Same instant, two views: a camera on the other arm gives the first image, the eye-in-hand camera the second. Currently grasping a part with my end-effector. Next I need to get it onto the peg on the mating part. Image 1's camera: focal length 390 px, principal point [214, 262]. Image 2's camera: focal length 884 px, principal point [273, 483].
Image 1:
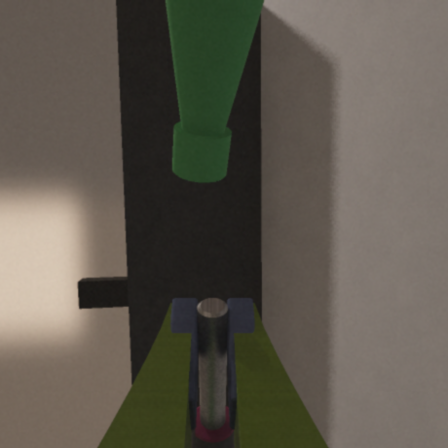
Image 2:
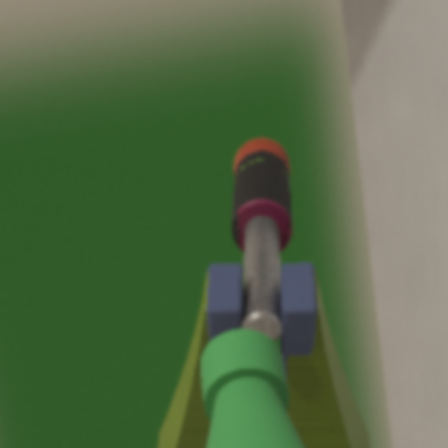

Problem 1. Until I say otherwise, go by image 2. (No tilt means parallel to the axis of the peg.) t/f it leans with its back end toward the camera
false
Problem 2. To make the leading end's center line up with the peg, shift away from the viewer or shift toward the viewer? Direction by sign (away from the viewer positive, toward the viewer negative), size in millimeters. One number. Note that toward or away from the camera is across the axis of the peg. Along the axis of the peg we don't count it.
15.0
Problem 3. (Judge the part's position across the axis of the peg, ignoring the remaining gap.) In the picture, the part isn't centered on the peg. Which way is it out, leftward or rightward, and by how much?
Leftward, 4.2 mm
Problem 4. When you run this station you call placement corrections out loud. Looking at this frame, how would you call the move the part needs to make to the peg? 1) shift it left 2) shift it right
2
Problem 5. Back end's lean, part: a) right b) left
a
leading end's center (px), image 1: [199, 171]
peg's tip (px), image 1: [212, 305]
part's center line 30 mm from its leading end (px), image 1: [209, 55]
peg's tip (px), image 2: [261, 331]
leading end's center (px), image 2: [241, 362]
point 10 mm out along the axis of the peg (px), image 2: [261, 354]
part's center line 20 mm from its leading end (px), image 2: [251, 431]
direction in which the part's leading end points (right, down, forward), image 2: [-0.11, -0.70, 0.70]
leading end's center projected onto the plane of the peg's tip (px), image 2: [244, 272]
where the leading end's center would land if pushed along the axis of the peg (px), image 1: [201, 277]
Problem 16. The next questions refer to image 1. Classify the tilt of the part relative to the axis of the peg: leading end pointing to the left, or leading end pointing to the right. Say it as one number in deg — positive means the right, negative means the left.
-6
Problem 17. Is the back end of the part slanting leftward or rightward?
It slants rightward.
